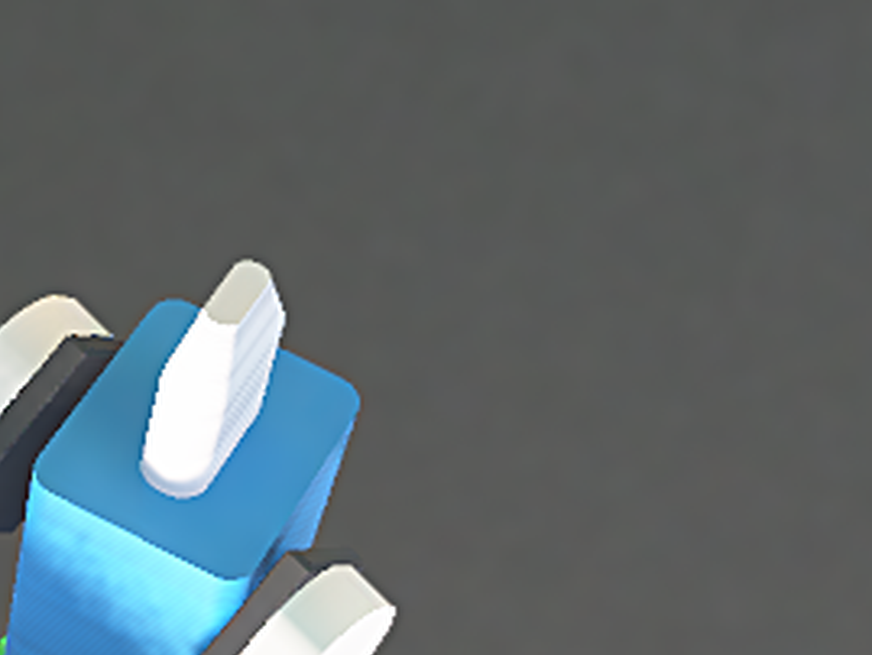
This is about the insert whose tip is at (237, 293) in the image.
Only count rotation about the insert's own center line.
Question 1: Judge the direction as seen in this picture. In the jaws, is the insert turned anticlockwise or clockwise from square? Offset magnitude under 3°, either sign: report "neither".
anticlockwise
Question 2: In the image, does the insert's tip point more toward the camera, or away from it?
toward
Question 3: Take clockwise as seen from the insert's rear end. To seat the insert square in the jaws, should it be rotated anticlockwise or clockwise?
anticlockwise
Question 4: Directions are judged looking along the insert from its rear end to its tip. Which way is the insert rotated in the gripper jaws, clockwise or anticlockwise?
clockwise
